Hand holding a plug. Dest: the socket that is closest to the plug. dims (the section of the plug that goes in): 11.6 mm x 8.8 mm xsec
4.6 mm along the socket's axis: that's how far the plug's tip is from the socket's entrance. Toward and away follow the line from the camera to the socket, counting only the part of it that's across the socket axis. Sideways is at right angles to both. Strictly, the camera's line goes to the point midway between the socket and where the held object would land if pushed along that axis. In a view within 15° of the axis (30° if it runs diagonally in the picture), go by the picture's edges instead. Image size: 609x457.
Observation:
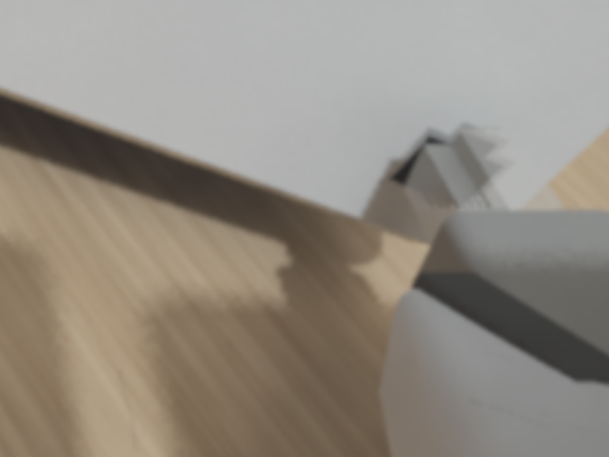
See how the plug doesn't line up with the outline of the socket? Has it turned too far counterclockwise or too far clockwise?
counterclockwise
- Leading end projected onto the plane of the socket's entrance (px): (447, 143)
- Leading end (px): (460, 166)
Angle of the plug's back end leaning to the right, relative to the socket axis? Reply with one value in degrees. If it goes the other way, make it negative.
0
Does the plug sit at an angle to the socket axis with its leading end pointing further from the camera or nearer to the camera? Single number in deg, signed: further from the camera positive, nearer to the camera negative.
0
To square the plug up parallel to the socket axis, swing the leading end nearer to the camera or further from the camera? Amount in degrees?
0°
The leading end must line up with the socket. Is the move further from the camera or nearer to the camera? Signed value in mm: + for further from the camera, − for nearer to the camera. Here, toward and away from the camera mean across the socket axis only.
4
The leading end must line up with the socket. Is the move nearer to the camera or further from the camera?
Further
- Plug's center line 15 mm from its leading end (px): (509, 247)
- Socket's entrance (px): (446, 172)
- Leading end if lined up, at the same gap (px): (458, 195)
